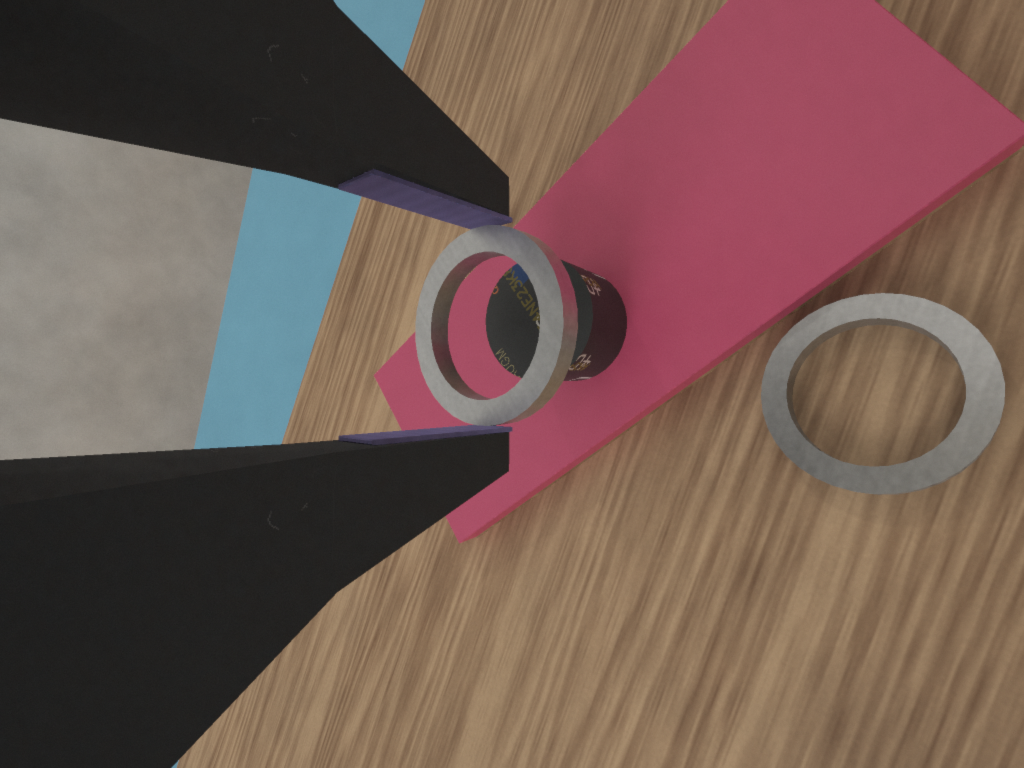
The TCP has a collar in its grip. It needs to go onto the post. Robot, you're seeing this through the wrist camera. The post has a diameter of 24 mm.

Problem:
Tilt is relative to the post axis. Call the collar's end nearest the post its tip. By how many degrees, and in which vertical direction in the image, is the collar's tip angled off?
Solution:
2.0° up
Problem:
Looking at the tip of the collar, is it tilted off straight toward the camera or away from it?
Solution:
Toward
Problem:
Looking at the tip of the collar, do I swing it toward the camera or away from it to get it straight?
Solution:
Away
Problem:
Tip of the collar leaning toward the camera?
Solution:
Yes
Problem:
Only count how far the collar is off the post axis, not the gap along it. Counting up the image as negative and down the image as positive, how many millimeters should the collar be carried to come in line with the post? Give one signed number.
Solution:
-2.9 mm
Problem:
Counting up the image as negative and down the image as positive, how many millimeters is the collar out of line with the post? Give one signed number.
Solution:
+2.9 mm
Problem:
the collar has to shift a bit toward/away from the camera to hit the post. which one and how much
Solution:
away, 1.1 mm
